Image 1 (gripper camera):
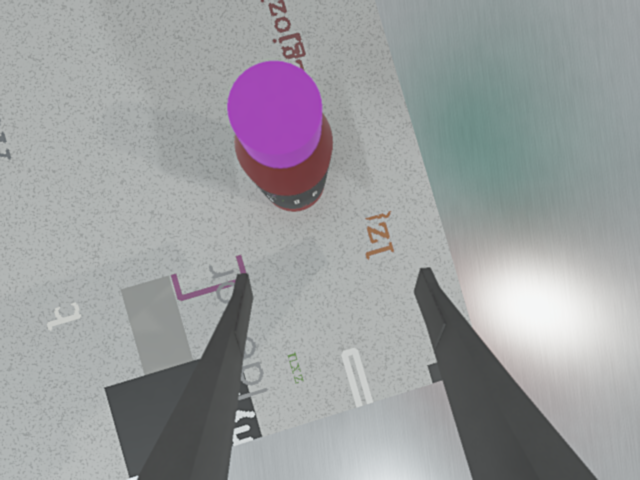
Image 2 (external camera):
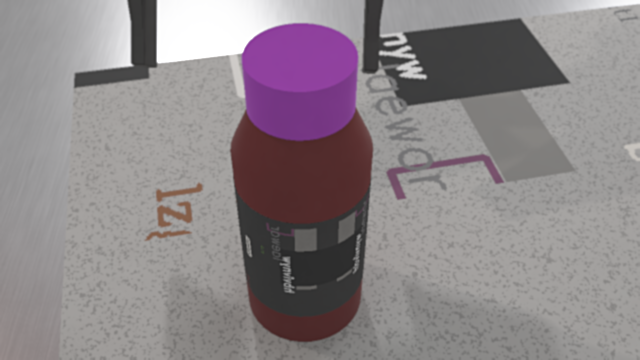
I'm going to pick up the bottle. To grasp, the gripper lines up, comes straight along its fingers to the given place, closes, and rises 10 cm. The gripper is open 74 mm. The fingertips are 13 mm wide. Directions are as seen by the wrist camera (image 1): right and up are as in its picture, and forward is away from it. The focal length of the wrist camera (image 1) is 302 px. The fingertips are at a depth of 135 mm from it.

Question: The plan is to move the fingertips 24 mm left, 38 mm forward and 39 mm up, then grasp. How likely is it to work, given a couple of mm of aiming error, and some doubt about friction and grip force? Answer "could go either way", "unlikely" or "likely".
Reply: could go either way

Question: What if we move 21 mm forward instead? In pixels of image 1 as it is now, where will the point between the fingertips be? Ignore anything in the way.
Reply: (332, 276)

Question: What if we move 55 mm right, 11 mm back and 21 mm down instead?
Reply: (468, 338)

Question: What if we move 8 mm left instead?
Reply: (317, 282)

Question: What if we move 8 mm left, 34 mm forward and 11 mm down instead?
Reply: (316, 293)

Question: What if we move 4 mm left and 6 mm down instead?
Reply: (325, 296)

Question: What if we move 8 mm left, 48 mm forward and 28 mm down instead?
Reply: (317, 317)

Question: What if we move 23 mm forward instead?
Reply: (332, 276)
